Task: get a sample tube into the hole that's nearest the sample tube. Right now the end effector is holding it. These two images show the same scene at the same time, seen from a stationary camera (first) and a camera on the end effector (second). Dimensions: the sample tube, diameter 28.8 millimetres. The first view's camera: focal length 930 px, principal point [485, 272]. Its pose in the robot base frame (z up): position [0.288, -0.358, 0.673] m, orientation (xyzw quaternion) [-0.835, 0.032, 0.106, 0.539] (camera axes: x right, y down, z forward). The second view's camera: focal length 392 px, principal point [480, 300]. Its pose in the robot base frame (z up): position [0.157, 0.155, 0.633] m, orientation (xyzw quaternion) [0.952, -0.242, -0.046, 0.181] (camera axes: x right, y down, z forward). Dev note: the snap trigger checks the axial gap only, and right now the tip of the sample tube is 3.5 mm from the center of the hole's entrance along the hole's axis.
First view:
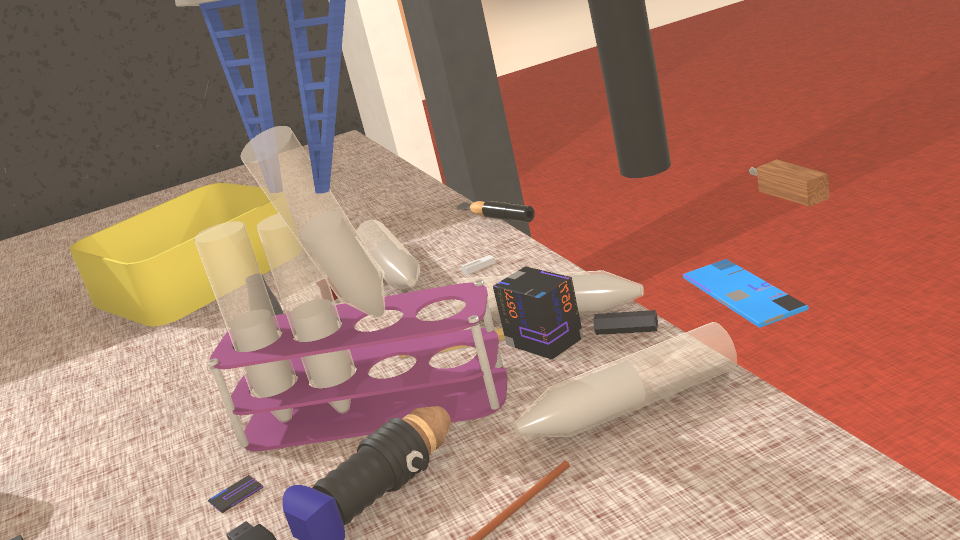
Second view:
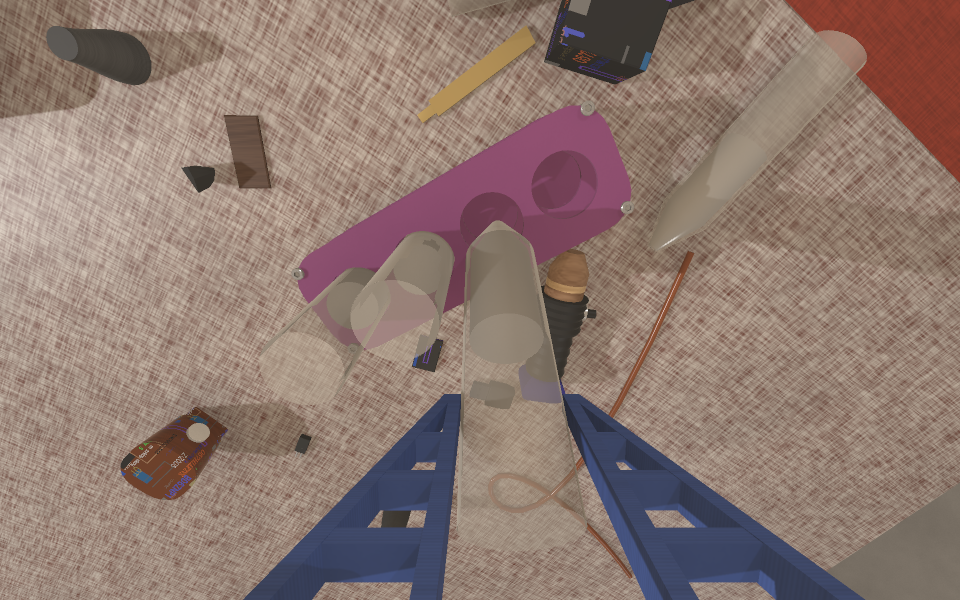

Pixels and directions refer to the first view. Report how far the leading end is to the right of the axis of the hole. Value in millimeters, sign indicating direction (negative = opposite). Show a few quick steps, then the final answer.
Leading end at [379, 314], hole at [378, 318]
Gap along the axis ≈ 3.5 mm
Pushed straight in, it lands at [381, 319]
Its miss has a component of 2.8 px to the right
Scale that way ≈ 1.72 px/mm
Offset = 2.8 / 1.72 = 1.6 mm
Final answer: 1.6
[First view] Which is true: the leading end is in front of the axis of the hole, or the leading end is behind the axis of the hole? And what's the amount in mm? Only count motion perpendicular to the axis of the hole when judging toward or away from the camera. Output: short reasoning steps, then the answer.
Leading end at [379, 314], hole at [378, 318]
Gap along the axis ≈ 3.5 mm
Pushed straight in, it lands at [381, 319]
Its miss has a component of 1.5 px toward the viewer
Scale that way ≈ 0.71 px/mm
Offset = 1.5 / 0.71 = 2.1 mm
Final answer: 2.1 mm in front
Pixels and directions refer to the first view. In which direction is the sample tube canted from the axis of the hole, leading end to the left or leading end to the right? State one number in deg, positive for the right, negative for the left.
14
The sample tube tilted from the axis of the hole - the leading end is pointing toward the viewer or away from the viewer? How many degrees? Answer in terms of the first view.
15° away
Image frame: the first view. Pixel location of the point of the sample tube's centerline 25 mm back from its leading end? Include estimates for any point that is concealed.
[360, 285]
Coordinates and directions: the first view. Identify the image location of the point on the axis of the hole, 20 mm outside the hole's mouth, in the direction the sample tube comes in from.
[369, 288]
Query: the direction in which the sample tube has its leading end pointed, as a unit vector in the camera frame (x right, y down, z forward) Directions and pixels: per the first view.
[0.37, 0.69, 0.62]
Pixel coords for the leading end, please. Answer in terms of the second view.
[497, 227]
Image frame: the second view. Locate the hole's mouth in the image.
[491, 225]
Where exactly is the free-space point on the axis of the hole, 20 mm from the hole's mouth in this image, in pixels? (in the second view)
[493, 234]
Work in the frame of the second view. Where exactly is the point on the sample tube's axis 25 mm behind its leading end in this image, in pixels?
[500, 258]
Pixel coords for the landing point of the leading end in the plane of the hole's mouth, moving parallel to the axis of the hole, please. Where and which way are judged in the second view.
[497, 225]
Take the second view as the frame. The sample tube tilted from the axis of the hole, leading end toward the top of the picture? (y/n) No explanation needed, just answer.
yes
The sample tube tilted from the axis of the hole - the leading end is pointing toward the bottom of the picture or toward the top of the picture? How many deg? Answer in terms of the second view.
20° up
